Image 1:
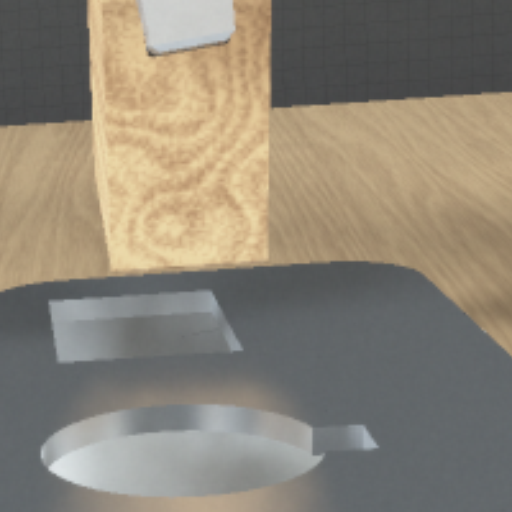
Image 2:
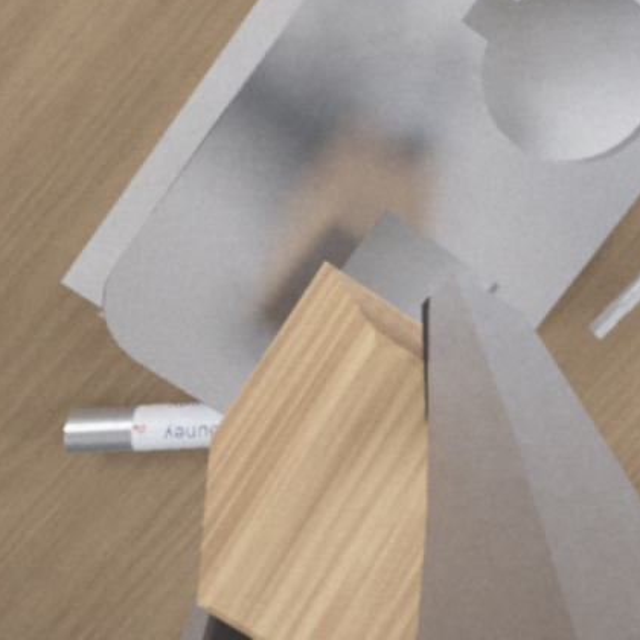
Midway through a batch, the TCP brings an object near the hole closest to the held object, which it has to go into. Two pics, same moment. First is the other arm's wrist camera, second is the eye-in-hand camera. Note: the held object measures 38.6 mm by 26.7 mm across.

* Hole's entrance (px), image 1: [139, 324]
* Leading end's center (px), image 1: [176, 219]
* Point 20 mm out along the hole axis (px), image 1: [133, 216]
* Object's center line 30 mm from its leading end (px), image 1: [173, 68]
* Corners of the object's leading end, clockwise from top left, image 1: [101, 180], [229, 170], [258, 262], [118, 272]
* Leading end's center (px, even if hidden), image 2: [324, 380]
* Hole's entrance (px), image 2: [386, 323]
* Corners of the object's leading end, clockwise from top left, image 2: [326, 268], [423, 333], [323, 495], [219, 431]
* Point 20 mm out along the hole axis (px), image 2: [388, 373]
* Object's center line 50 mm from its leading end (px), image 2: [366, 495]
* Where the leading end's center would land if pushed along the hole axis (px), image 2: [329, 338]
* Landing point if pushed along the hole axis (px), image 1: [180, 307]
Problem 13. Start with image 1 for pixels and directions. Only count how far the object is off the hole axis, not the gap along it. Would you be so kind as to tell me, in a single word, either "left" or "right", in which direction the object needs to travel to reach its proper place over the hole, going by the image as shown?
left
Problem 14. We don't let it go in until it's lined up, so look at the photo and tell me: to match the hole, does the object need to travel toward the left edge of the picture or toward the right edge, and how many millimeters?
Toward the left edge, 8 mm
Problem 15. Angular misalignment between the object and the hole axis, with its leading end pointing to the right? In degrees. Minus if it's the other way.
-1
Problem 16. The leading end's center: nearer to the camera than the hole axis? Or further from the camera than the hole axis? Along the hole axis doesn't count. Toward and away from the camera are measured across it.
Further
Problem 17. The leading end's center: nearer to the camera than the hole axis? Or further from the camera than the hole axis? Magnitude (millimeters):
Further, 11 mm
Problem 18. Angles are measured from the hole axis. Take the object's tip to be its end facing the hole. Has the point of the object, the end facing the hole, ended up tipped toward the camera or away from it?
Away from it
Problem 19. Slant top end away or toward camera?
away
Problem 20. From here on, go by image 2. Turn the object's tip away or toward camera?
toward
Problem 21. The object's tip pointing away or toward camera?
away
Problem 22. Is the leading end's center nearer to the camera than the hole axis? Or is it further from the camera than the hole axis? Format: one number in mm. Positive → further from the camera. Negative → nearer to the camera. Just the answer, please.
+4
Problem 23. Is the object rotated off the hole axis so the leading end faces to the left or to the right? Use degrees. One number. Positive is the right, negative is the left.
-9
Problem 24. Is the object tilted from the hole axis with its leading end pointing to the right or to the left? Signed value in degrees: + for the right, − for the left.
-9
